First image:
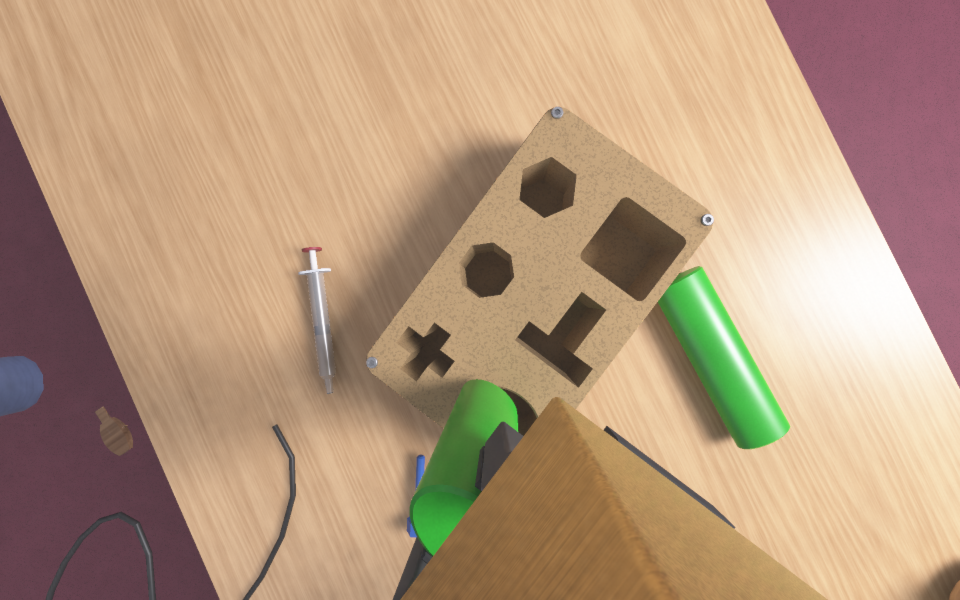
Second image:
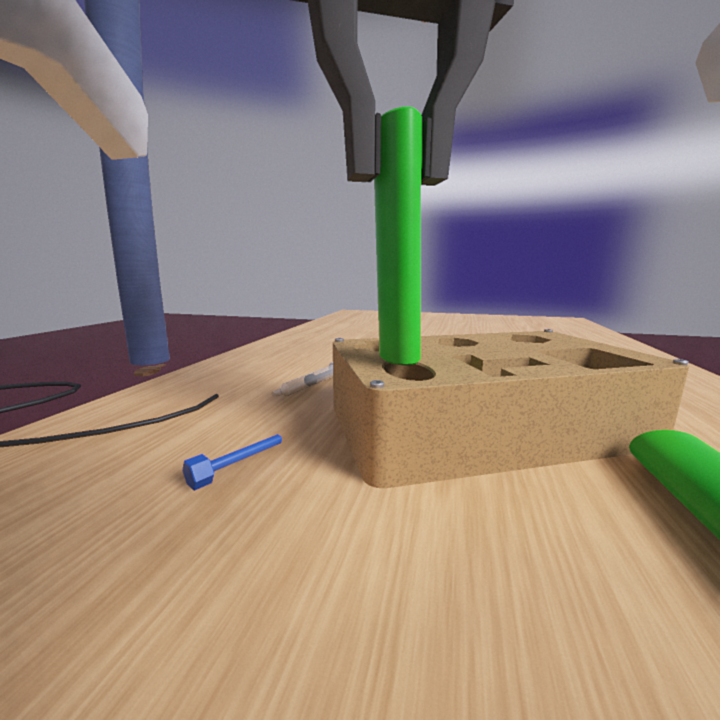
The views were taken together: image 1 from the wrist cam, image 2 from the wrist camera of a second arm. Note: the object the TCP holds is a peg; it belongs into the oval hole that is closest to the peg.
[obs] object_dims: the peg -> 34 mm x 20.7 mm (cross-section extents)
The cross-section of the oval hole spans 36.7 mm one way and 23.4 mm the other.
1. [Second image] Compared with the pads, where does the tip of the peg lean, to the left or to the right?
Right
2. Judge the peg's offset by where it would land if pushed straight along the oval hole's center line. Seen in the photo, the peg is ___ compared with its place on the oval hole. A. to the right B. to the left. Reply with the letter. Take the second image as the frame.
B
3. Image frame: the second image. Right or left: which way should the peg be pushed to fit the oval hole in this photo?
It should be pushed to the right.
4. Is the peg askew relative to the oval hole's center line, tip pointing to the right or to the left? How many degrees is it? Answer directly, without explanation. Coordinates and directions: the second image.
Right, 3°
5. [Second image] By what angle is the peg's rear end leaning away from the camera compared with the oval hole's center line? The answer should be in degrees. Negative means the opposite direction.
-1
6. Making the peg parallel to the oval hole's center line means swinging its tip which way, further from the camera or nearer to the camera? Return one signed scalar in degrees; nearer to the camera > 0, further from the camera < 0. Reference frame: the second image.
1
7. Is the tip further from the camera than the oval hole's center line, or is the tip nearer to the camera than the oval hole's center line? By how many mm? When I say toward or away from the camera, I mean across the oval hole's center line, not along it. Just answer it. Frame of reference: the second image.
Further, 12 mm
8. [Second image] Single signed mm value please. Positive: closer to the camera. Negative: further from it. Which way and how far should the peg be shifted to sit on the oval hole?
12
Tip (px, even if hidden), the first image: (489, 402)
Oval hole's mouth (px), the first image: (508, 414)
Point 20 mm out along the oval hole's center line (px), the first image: (509, 427)
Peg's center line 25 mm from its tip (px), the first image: (486, 418)
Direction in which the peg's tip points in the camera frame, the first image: [0.08, -0.02, 1.00]
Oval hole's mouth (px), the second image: (408, 369)
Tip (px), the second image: (399, 357)
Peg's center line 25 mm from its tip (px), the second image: (398, 311)
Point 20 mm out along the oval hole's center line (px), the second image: (409, 330)
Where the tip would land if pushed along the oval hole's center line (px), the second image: (399, 363)
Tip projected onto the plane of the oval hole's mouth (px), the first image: (489, 401)
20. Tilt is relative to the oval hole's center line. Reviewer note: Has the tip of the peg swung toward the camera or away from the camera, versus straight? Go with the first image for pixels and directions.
The tip has swung 2° toward the camera.
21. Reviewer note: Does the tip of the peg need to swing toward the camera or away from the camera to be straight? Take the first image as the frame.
The tip needs to swing 2° away from the camera.
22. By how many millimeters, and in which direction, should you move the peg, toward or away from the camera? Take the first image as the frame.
7 mm away from the camera
